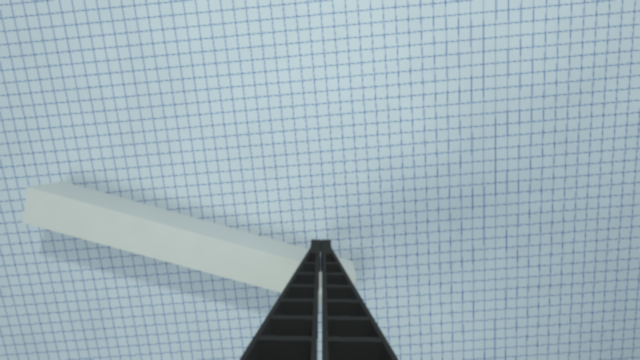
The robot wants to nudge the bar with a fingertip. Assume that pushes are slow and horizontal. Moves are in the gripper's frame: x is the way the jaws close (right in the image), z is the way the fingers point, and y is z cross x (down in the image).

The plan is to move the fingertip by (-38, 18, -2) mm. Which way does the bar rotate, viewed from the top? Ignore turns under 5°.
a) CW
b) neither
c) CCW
a
